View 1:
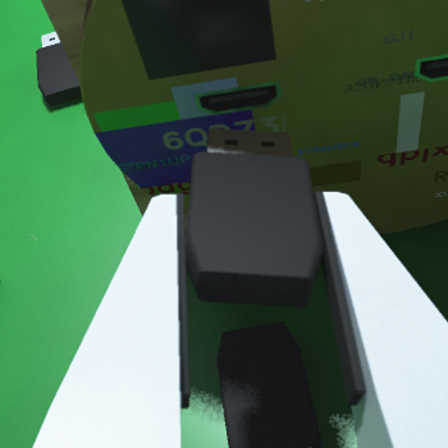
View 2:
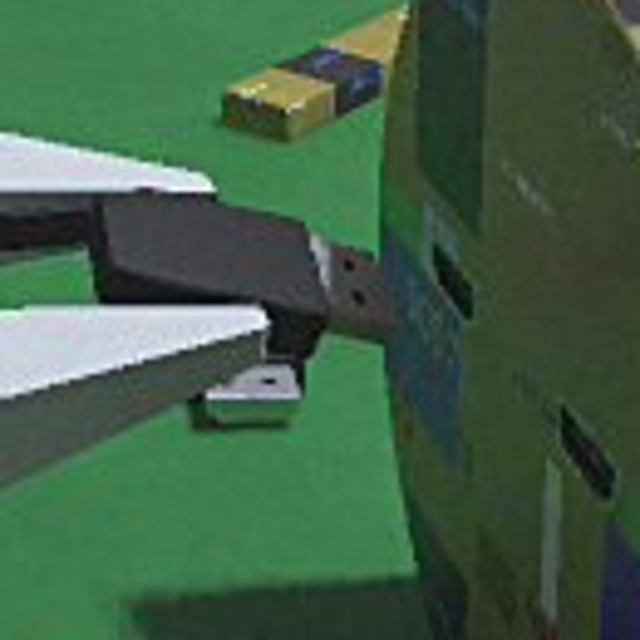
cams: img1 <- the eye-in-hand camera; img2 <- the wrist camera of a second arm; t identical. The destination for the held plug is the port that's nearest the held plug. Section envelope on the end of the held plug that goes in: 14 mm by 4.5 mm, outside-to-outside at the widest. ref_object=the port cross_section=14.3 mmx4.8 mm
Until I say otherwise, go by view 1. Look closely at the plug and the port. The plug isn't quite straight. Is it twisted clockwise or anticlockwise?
clockwise
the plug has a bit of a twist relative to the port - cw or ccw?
cw
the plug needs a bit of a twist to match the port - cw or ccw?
ccw
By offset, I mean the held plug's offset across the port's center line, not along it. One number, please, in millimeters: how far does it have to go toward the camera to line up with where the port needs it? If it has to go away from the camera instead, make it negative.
+1 mm
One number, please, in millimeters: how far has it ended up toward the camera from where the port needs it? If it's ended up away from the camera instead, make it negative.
-1 mm
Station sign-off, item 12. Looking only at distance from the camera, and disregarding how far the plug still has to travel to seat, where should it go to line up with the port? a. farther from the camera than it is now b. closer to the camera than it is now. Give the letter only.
b
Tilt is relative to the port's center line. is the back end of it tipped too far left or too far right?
left
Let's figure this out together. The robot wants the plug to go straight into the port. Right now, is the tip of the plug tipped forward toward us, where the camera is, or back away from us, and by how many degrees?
Back away from us, 17 degrees.
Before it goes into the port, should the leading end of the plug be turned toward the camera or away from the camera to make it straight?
toward
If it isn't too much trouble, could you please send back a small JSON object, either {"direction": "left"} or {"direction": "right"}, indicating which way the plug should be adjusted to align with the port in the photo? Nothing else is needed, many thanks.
{"direction": "left"}
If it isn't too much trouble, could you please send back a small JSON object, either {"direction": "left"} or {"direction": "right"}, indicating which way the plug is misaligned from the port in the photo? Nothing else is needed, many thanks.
{"direction": "right"}
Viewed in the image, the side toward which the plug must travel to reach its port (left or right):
Left
